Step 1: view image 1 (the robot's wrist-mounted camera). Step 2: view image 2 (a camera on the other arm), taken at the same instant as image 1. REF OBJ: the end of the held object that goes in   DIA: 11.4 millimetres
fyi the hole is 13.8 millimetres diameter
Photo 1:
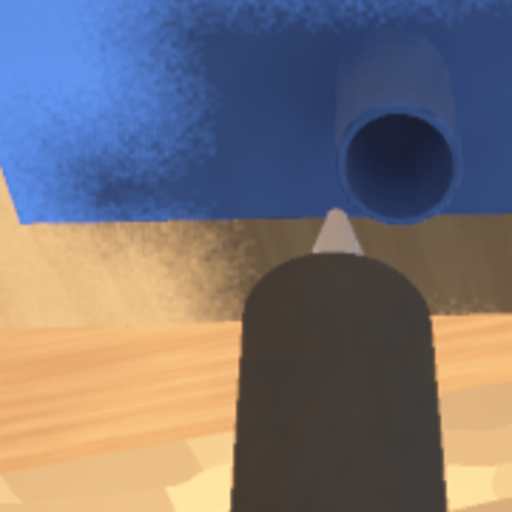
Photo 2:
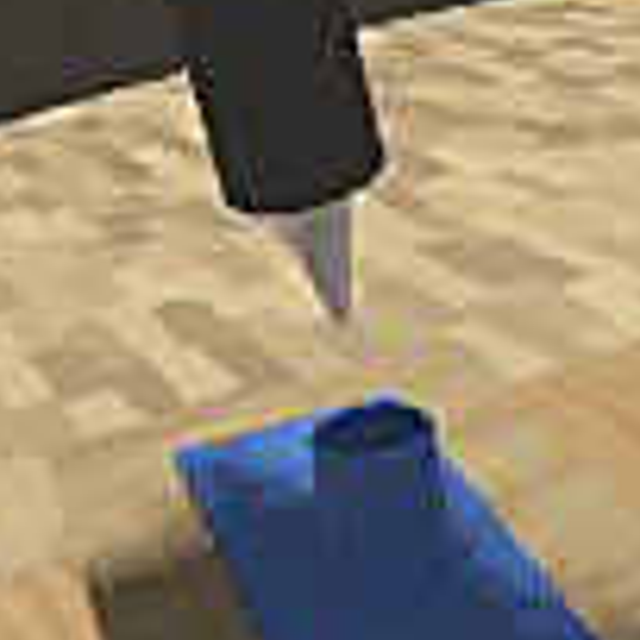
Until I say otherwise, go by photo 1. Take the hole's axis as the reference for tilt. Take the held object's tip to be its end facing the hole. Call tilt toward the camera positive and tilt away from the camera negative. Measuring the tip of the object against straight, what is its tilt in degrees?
+6°
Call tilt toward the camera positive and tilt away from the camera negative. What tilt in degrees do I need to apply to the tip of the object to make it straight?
-6°
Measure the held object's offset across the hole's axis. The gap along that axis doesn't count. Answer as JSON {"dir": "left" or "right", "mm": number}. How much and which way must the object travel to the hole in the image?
{"dir": "right", "mm": 8}
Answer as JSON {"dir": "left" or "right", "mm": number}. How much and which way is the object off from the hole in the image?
{"dir": "left", "mm": 8}
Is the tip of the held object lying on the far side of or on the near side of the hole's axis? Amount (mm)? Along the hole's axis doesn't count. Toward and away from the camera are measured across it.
0 mm
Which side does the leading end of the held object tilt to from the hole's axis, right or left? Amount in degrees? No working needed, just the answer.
0°
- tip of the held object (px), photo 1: [337, 217]
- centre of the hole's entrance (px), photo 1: [399, 168]
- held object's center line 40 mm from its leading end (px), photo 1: [339, 471]
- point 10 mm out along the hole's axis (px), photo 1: [402, 209]
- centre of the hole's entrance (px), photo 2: [371, 429]
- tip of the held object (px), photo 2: [342, 320]
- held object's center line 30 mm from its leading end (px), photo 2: [284, 102]
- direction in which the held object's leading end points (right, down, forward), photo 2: [0.20, 0.77, 0.61]
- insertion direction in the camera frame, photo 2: [0.10, 0.80, 0.59]
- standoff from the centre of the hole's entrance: 12 mm
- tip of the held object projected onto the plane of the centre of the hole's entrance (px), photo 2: [356, 405]
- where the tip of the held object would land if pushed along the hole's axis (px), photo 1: [337, 166]
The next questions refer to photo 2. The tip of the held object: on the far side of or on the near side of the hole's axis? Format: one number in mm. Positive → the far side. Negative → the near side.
8
